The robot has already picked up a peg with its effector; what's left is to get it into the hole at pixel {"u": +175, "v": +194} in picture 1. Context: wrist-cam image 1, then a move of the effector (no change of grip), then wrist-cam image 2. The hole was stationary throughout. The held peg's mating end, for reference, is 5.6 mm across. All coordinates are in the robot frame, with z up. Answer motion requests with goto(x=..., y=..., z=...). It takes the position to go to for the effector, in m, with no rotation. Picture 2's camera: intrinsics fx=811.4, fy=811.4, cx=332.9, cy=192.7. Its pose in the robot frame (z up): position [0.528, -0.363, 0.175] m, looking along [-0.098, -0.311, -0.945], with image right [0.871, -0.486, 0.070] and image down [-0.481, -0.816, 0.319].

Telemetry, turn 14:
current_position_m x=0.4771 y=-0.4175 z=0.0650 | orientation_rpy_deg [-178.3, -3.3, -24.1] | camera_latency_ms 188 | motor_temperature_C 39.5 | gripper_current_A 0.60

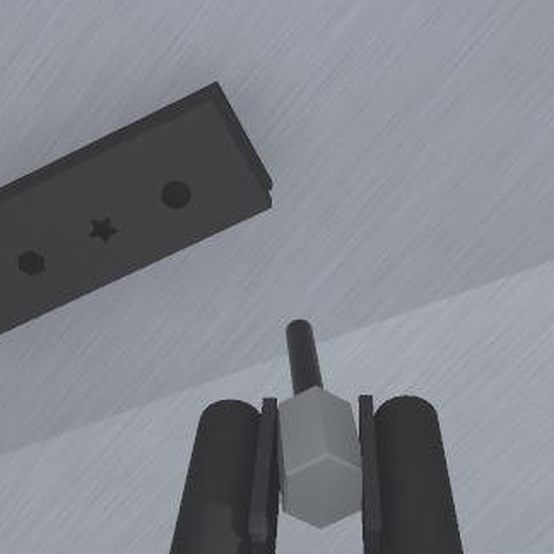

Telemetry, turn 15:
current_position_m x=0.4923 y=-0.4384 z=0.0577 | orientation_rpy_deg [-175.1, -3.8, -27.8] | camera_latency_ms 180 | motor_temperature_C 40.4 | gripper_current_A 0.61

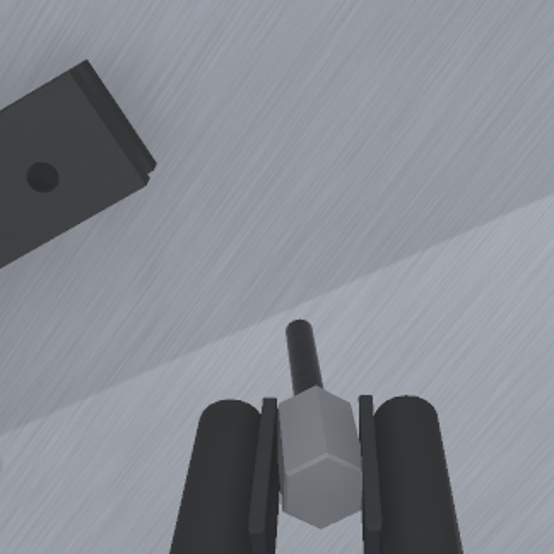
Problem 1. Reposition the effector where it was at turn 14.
goto(x=0.4771, y=-0.4175, z=0.0650)

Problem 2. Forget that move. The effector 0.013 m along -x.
goto(x=0.4793, y=-0.4384, z=0.0577)
